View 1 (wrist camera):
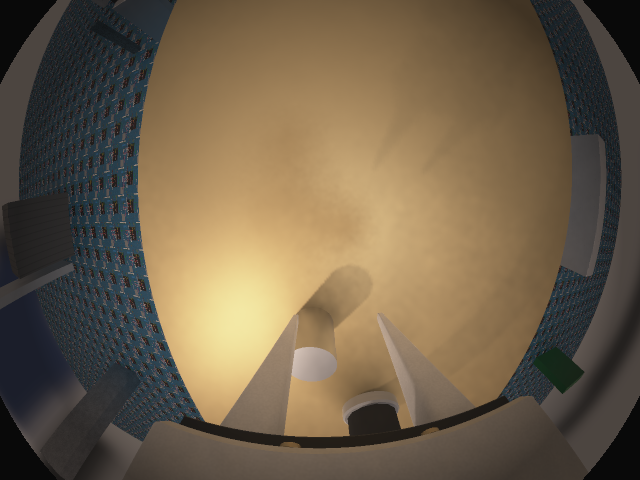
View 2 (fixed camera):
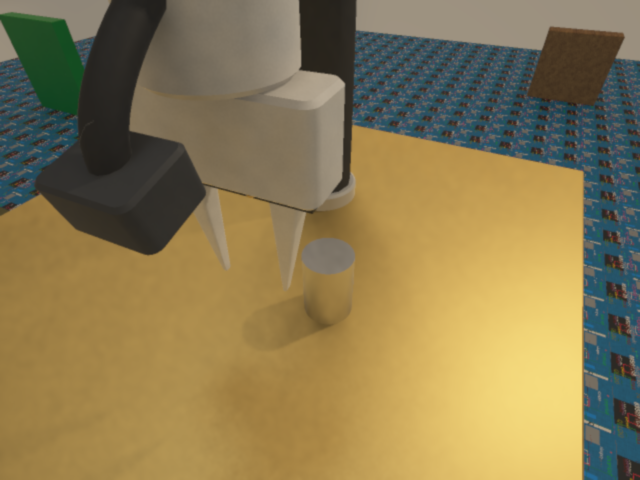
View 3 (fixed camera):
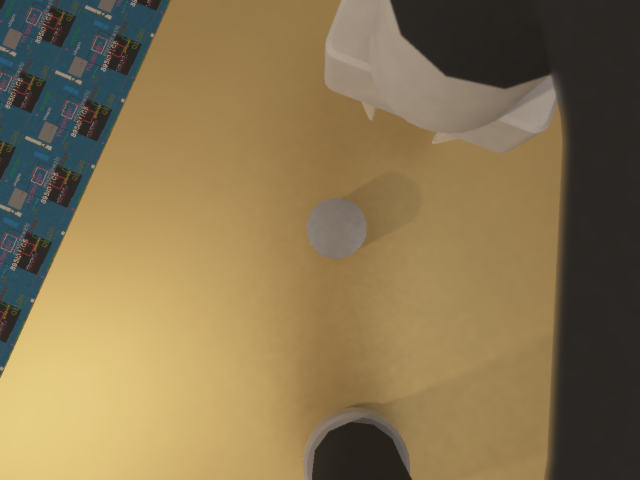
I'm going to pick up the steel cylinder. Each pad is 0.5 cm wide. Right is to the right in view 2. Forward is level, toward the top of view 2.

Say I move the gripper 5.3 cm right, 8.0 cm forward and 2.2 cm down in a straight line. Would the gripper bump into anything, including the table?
No.
